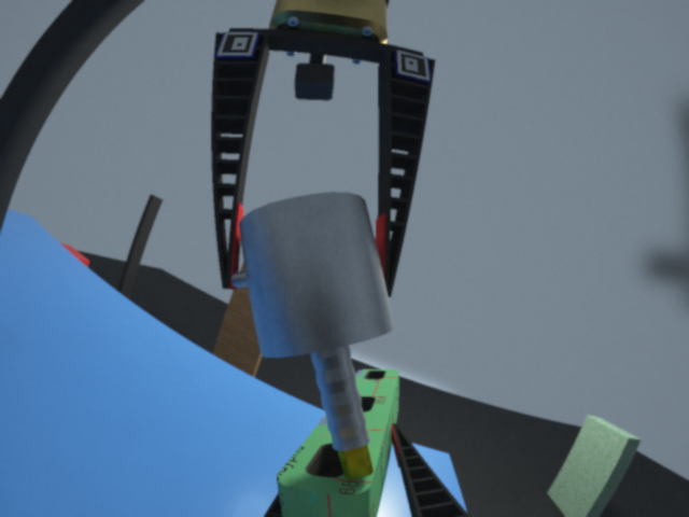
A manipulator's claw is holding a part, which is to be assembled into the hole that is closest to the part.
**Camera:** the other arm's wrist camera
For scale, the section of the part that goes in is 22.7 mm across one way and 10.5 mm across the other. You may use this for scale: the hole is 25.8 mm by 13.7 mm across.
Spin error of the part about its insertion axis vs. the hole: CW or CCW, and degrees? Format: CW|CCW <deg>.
CCW 19
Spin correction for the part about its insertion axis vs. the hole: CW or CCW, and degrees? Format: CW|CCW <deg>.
CW 19
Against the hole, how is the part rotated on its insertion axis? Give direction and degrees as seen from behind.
Anticlockwise 19°
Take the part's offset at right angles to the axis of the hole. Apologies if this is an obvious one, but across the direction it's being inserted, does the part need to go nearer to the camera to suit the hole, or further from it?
further
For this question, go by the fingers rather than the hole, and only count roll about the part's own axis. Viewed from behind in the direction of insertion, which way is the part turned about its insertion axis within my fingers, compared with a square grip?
Clockwise
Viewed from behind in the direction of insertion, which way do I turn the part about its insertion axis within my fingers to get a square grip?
Anticlockwise
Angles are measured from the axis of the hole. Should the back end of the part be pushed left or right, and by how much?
Right, 10°
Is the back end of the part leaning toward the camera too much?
No
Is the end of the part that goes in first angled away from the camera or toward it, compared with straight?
toward
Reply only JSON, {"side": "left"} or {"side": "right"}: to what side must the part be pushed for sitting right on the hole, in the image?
{"side": "left"}
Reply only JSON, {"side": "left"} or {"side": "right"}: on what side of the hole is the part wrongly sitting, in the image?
{"side": "right"}
